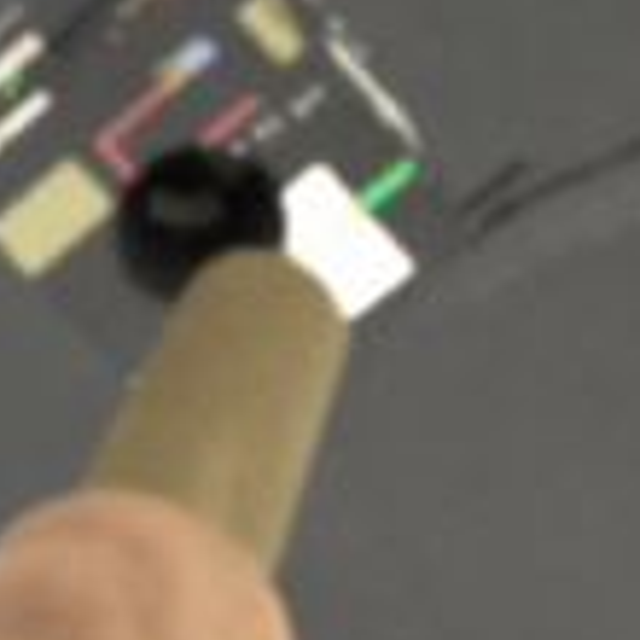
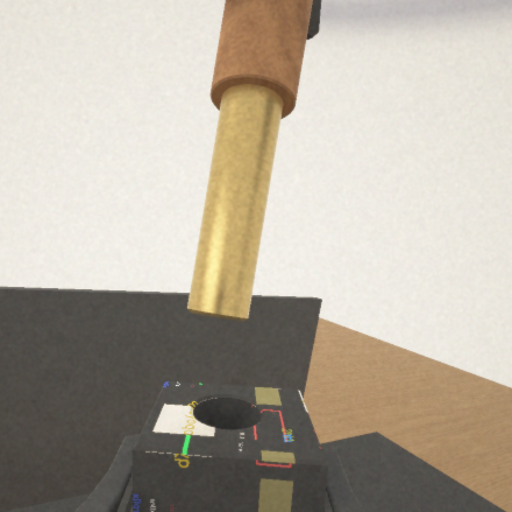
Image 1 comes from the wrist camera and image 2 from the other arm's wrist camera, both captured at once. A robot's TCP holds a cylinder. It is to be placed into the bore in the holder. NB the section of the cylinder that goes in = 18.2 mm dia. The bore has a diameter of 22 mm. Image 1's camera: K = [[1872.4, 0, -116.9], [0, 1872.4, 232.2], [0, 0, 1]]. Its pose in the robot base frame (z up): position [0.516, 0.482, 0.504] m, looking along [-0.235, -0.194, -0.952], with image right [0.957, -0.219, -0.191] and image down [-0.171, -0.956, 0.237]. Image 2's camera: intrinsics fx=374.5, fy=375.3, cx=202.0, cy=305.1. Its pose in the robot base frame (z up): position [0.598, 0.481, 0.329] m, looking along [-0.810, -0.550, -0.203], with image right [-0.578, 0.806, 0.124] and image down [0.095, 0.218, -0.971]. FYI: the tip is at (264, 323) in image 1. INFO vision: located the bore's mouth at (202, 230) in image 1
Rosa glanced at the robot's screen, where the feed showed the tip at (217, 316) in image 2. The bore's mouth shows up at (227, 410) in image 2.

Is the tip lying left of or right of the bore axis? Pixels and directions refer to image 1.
Right
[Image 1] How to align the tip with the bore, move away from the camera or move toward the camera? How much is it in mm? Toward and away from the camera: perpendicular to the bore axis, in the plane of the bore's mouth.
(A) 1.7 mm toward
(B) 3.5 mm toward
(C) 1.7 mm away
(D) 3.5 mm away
A
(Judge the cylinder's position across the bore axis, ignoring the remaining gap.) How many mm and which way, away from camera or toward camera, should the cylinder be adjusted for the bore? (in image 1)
1.7 mm toward the camera.
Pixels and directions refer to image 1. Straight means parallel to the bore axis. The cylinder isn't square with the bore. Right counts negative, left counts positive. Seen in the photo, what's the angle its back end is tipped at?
14°
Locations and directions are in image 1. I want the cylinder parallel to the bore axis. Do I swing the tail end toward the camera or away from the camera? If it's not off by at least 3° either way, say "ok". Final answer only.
ok
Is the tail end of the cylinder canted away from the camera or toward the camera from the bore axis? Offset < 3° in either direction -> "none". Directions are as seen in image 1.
none
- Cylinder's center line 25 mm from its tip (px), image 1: (222, 421)
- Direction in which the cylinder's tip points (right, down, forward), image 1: [0.34, -0.34, 0.87]
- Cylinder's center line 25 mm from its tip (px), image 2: (230, 232)
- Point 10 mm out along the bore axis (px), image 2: (228, 380)
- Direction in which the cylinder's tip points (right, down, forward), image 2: [-0.16, 0.99, 0.01]
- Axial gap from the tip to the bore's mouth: 31.4 mm
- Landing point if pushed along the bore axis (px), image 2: (213, 414)
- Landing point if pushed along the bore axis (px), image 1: (246, 236)
